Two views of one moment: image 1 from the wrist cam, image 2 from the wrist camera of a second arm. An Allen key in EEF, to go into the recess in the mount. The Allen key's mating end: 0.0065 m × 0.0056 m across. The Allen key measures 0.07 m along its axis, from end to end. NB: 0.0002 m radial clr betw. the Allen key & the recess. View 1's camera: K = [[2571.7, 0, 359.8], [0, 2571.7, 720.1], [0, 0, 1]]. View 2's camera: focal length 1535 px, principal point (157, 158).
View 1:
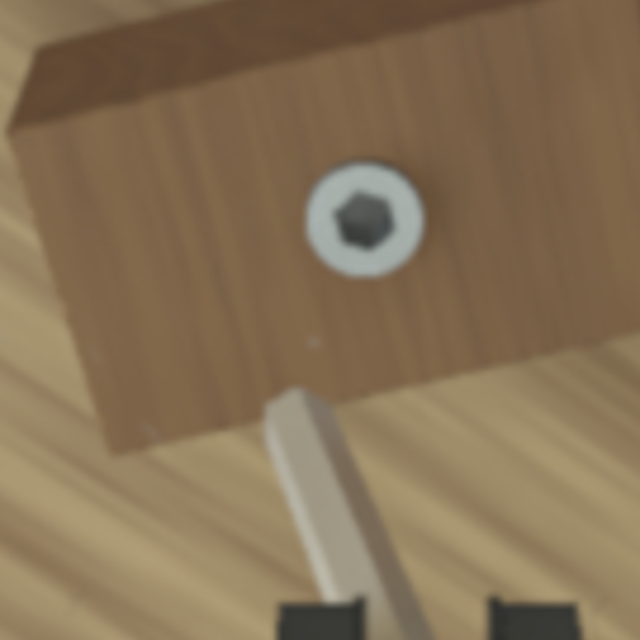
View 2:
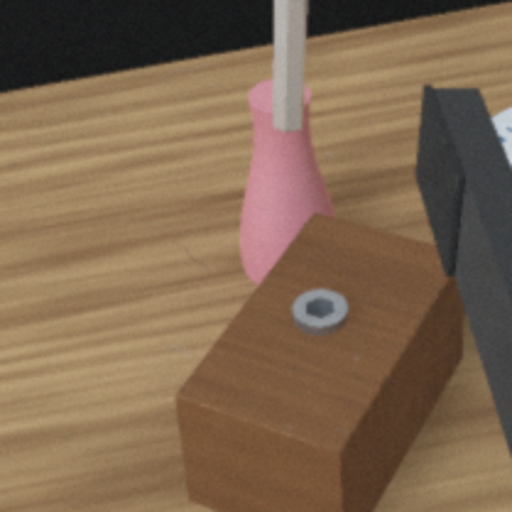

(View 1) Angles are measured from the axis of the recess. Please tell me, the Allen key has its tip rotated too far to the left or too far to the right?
Too far to the left.
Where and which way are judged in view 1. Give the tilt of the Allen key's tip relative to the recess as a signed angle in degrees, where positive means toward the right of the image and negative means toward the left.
-9°
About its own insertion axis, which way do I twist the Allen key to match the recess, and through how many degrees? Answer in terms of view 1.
Counterclockwise, through 14 degrees.
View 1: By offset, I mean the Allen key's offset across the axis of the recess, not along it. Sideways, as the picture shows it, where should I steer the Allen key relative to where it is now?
Further right
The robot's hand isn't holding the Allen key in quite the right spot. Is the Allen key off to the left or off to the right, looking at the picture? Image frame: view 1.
It's off to the left.
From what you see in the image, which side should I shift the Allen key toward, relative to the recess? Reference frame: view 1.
The right
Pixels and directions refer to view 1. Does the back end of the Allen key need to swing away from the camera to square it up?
Yes
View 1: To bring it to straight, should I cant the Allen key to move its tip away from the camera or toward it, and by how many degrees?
Tip toward the camera, 3°
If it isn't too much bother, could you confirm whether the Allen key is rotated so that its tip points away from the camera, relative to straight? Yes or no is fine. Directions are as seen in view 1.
Yes
